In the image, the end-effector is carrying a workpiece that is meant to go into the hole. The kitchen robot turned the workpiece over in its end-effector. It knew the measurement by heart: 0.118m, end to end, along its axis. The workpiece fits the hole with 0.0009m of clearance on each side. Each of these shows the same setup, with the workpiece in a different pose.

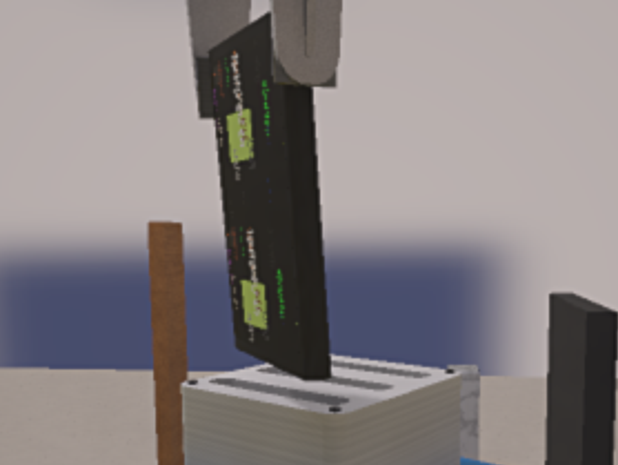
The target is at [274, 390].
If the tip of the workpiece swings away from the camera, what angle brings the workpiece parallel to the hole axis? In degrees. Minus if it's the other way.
-3
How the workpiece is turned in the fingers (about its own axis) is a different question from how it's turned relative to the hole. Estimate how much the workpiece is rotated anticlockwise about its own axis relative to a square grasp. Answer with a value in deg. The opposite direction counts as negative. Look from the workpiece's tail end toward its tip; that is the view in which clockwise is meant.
0
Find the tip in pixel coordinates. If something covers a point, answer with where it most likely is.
[278, 361]
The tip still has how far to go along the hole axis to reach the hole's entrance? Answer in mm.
15.7 mm

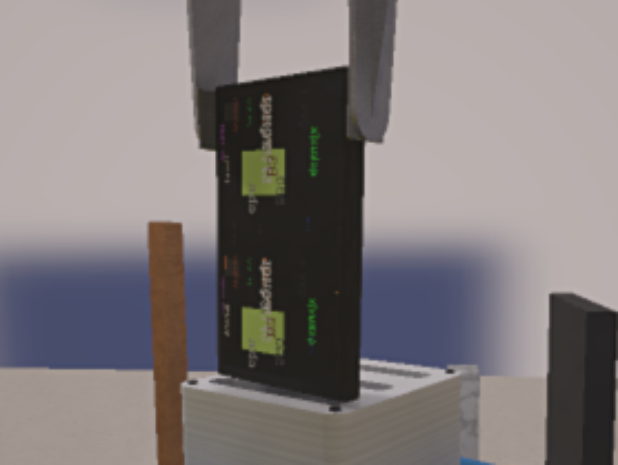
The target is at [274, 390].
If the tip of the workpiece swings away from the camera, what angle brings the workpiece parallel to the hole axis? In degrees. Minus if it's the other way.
-1
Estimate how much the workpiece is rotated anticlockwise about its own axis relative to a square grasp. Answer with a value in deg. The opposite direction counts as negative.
-2
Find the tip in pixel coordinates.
[283, 385]
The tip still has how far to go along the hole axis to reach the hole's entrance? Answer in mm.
3.3 mm

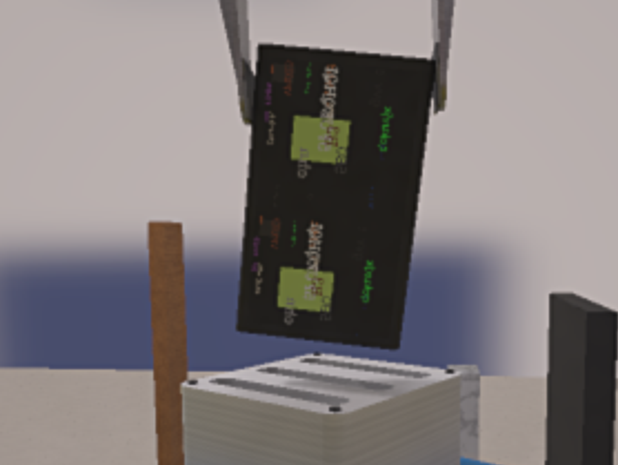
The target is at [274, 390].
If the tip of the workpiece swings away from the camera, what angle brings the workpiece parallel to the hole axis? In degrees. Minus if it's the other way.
-6
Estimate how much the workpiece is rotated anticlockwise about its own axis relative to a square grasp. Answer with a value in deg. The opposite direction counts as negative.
-1
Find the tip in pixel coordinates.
[317, 338]
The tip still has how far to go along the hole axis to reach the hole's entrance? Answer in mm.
17.9 mm

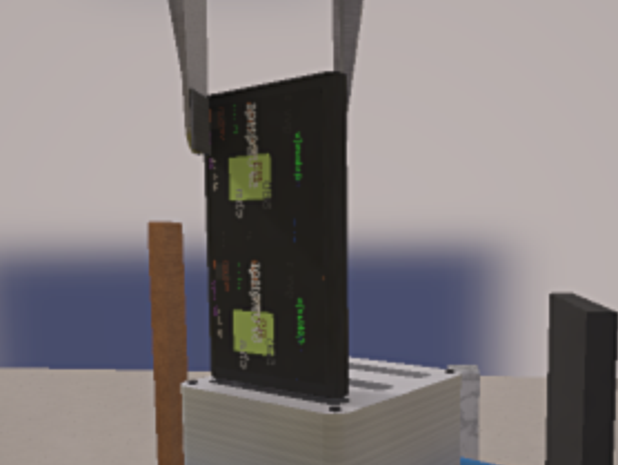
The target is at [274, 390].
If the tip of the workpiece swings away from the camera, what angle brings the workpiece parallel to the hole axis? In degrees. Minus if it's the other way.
0
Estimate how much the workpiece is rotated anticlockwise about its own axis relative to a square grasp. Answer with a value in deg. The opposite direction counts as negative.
-30
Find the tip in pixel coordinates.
[275, 385]
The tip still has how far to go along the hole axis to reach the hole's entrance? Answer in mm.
2.1 mm
